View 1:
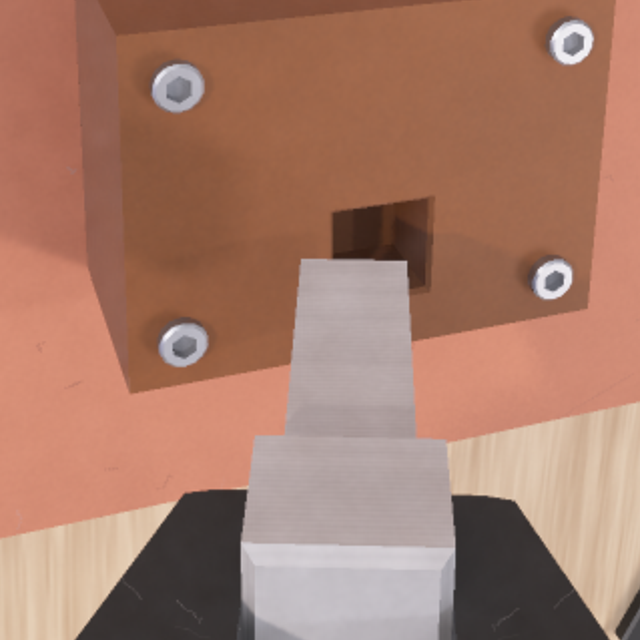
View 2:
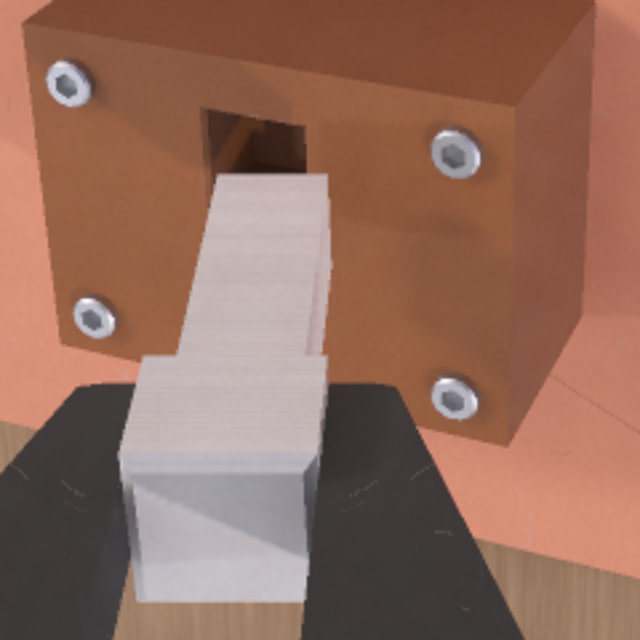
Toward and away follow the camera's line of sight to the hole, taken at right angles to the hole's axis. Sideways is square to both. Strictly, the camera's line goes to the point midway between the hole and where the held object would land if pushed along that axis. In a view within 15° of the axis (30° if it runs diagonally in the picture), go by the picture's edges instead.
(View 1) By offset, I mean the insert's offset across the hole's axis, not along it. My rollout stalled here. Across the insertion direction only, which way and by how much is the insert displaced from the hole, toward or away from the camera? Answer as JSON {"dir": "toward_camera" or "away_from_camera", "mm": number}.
{"dir": "toward_camera", "mm": 3.2}

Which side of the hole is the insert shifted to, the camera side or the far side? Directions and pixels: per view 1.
The camera side, 3.2 mm.

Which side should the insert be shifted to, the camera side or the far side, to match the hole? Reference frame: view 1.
The far side, 3.2 mm.

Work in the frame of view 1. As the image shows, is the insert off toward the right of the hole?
No

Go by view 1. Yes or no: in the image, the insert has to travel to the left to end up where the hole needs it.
No

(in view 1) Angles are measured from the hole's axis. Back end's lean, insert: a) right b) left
b

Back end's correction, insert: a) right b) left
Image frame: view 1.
a

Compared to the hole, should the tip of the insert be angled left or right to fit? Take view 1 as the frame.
Left.

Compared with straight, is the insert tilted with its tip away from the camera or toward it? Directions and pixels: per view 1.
It's tilted with its tip away from the camera.

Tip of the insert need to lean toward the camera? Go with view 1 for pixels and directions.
Yes

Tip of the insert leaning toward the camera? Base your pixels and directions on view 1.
No
